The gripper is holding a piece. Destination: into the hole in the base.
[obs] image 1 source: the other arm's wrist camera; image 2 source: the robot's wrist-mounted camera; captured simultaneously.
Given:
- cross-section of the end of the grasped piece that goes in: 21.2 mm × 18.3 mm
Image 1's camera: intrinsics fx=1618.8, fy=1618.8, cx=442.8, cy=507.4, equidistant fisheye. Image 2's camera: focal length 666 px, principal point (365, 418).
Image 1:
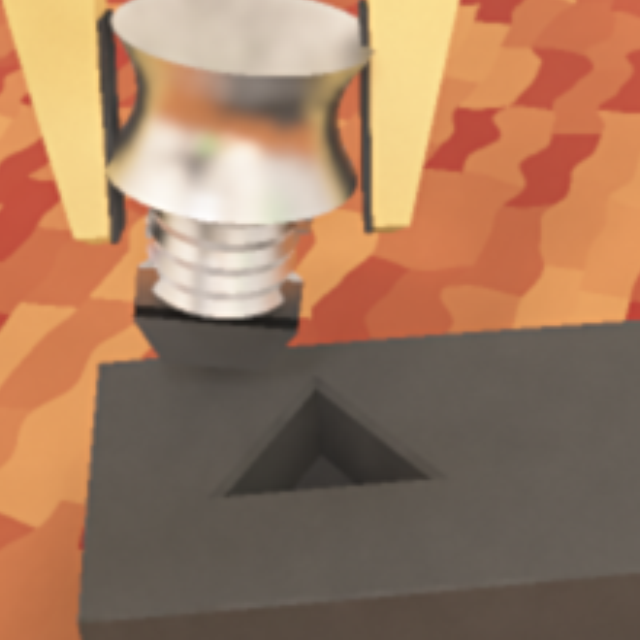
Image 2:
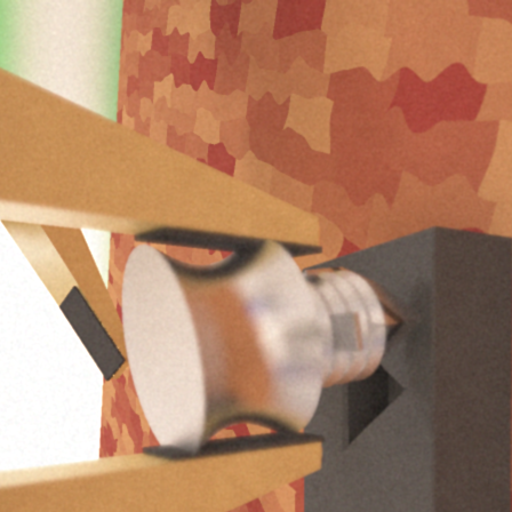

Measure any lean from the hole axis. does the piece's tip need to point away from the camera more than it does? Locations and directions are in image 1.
yes
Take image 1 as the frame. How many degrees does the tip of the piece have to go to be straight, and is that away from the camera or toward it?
2°, away from the camera
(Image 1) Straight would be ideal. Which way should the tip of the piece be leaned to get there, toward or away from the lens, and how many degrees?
Away from the lens, 2°
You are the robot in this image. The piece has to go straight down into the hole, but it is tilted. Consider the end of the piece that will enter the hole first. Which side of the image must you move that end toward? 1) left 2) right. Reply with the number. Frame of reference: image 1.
2
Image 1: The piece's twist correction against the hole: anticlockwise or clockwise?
The twist correction is anticlockwise.
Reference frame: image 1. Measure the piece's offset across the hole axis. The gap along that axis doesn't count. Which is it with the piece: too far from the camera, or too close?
Too far from the camera, 19.0 mm.
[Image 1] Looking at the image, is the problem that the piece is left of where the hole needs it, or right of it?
It's left of it.
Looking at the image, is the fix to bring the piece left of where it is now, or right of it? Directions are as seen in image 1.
The fix is to bring it right.
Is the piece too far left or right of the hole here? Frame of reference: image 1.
left
